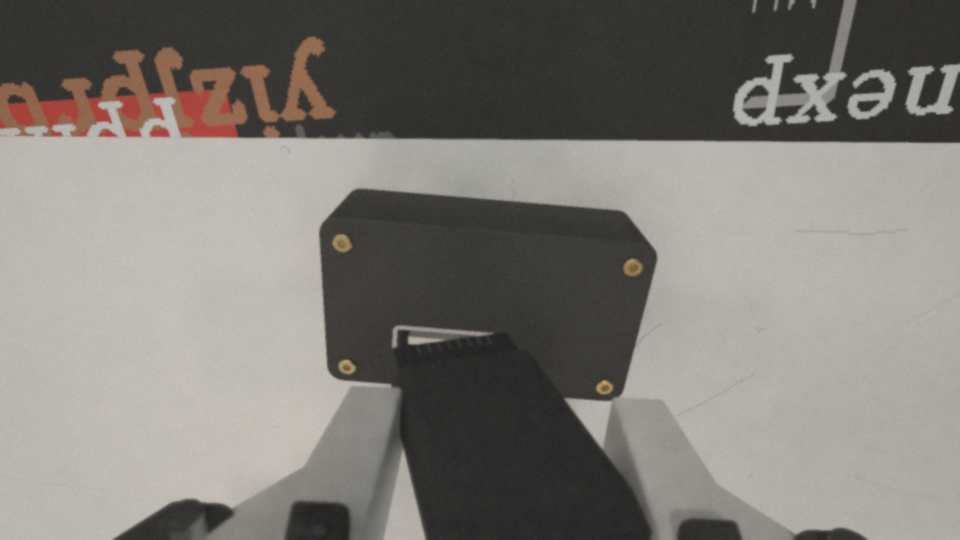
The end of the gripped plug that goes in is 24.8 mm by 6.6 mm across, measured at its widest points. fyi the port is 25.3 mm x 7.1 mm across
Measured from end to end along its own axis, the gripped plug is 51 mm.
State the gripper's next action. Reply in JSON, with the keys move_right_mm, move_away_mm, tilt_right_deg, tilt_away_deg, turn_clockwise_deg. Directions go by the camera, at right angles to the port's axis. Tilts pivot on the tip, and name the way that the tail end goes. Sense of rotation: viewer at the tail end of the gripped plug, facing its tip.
{"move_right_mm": -0.7, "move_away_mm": 7.3, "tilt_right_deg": -18, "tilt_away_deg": 4, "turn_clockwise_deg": 2}
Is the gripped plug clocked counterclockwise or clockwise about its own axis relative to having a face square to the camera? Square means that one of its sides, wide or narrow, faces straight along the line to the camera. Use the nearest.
Clockwise
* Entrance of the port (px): x=448, y=345
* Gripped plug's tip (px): x=451, y=352
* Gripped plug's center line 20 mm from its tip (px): x=480, y=411
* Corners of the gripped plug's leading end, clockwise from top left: x=391, y=346, x=506, y=331, x=505, y=357, x=393, y=374
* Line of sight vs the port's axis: 34 degrees
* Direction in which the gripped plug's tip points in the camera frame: [-0.30, -0.37, 0.88]
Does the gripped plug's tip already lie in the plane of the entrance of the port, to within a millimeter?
No
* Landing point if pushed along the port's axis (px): x=455, y=320
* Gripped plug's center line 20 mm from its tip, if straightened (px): x=443, y=418
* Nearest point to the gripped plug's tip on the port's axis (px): x=444, y=379
